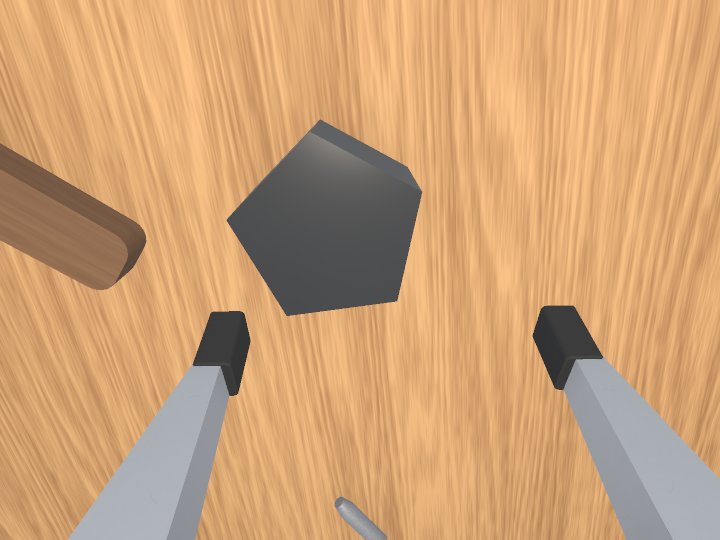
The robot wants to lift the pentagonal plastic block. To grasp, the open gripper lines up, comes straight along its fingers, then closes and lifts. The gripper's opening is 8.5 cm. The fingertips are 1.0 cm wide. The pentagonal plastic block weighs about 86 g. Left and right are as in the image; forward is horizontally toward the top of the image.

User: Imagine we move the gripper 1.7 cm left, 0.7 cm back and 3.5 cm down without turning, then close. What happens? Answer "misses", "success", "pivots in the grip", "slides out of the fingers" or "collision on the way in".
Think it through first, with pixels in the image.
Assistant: Open fingertips: (224, 296) and (454, 292)
Their height above the table: 2.2 cm
Way in: clear.
The fingers overlap it by 1.4 cm from their tips.
They meet a corner or a slope.
That's too steep for friction to hold.
Answer: slides out of the fingers
